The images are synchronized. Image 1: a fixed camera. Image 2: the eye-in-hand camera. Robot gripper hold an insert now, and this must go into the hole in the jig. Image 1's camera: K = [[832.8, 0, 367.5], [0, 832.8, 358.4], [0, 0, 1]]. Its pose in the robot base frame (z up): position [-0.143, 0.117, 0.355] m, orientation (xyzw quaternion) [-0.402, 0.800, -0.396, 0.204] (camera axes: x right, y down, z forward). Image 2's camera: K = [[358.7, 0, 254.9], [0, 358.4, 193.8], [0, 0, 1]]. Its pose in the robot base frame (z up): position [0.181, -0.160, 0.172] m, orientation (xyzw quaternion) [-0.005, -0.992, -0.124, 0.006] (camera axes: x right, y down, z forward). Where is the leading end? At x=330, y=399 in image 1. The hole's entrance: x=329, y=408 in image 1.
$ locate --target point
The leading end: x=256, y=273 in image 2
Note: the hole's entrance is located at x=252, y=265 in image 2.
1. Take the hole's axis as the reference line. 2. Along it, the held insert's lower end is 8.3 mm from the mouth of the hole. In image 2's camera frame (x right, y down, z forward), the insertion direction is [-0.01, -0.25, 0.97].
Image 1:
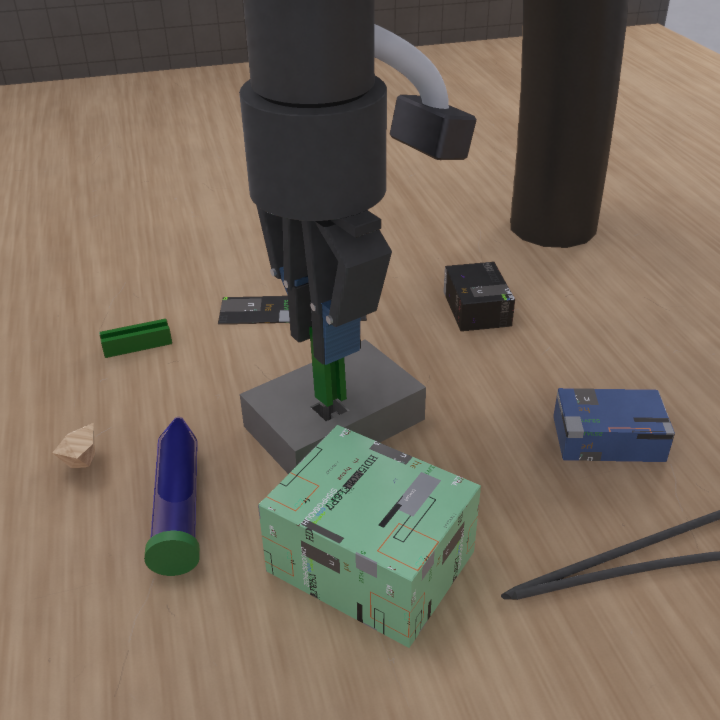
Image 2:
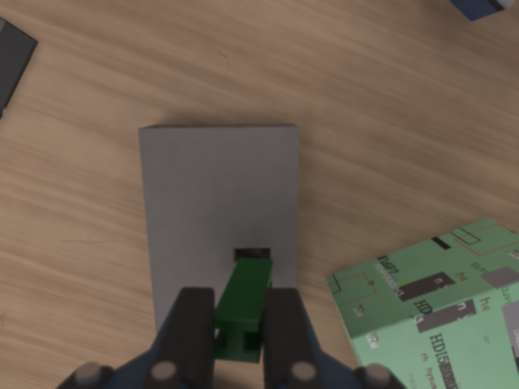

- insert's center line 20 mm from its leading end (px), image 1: x=328, y=369
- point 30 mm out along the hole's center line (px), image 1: x=327, y=369
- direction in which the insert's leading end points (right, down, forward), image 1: [0.04, 0.88, 0.48]
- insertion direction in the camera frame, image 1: [0.01, 0.80, 0.60]
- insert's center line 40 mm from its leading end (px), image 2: x=240, y=325
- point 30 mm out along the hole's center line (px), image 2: x=252, y=302
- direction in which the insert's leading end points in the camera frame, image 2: [0.13, -0.18, 0.97]
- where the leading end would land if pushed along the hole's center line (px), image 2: x=255, y=265
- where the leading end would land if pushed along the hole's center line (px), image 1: x=331, y=409
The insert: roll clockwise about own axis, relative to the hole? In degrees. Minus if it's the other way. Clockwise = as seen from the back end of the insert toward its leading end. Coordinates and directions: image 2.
1
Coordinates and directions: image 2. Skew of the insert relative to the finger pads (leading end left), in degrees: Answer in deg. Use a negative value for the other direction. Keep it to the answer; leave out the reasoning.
-8
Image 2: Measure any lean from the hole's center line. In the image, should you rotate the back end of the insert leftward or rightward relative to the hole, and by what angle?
Rightward, 8°
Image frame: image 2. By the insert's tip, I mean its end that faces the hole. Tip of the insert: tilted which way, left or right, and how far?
8° to the right
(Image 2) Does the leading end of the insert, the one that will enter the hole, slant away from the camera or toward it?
away
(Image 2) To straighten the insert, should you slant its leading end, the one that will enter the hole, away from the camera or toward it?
toward
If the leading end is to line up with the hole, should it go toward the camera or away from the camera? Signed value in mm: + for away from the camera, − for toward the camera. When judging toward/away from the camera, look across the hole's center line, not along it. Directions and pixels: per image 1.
1.1
